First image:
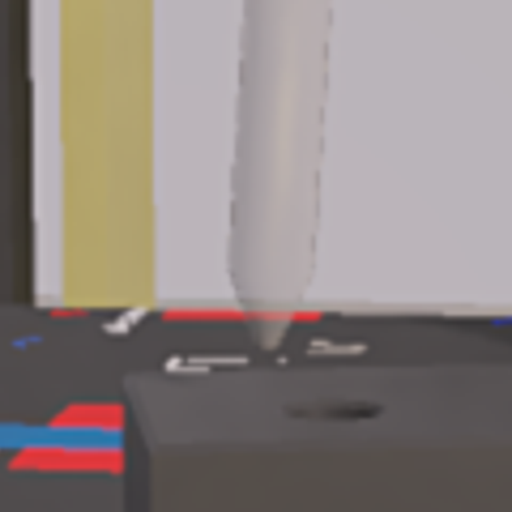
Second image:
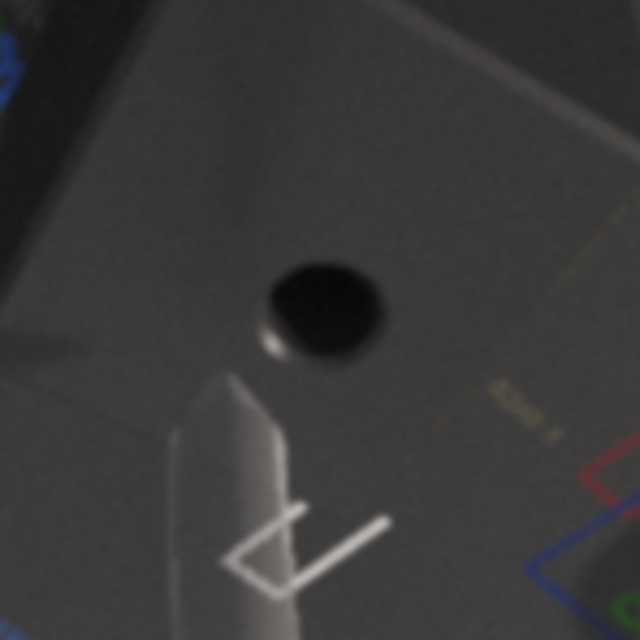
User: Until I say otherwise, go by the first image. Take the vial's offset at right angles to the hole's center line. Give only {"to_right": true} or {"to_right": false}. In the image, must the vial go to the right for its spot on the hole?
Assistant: {"to_right": true}
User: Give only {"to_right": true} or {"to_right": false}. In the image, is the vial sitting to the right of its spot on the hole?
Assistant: {"to_right": false}
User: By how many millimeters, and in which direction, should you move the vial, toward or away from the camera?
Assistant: 6 mm toward the camera
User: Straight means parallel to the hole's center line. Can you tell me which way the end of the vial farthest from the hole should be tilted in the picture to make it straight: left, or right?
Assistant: Left
